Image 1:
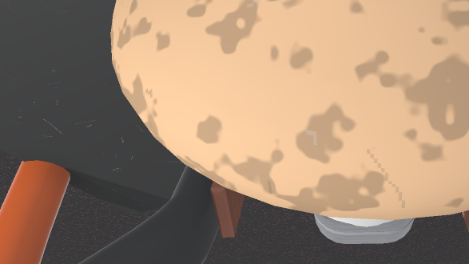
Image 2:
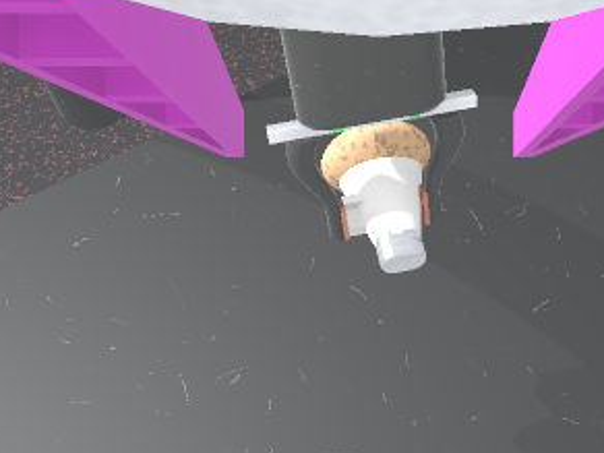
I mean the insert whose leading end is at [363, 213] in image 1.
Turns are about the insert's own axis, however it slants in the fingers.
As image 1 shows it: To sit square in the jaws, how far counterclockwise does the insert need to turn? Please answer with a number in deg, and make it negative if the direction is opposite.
0.0
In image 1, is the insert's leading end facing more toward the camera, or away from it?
away
